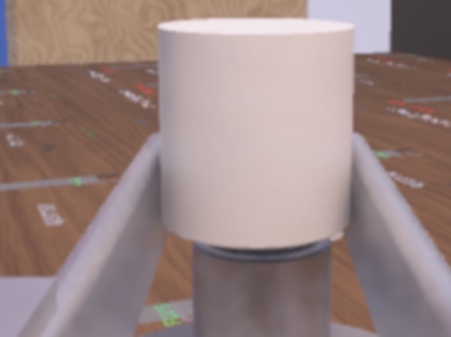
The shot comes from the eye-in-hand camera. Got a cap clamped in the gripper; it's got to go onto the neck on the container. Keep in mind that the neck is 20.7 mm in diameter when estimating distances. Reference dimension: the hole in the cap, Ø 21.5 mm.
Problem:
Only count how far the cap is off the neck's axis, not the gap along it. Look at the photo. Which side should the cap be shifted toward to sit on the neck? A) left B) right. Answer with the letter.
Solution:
B
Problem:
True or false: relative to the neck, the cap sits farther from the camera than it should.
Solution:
False
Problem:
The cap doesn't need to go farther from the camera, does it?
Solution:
Yes, it does.
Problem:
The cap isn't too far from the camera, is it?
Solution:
No, it isn't.
